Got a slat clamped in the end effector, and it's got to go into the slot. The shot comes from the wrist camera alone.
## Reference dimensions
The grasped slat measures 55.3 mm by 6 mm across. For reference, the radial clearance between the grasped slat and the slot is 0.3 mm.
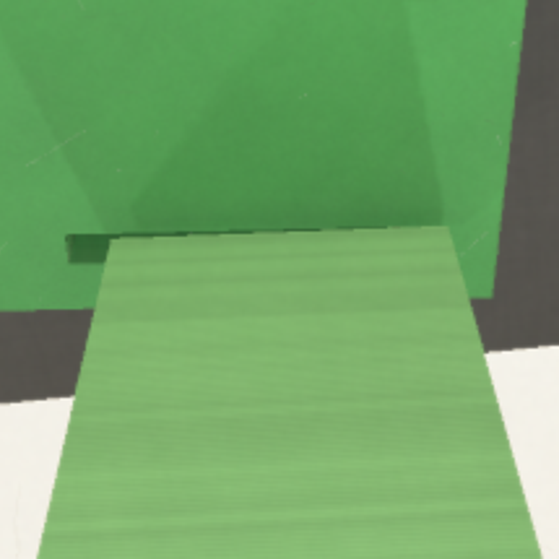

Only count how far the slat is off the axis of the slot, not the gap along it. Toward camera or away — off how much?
2.7 mm toward the camera.
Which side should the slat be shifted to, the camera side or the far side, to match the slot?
The far side, 2.7 mm.
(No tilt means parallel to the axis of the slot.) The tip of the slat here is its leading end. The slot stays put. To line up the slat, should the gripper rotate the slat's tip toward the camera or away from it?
Rotate the tip 8.9° toward the camera.
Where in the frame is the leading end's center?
(281, 247)
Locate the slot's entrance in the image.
(233, 245)
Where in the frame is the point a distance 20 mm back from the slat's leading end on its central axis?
(283, 347)
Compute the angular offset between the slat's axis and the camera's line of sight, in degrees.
39.9
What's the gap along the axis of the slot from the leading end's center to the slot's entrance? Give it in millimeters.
2.7 mm
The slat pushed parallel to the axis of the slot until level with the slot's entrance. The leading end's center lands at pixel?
(281, 233)
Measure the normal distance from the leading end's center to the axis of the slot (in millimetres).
8.3
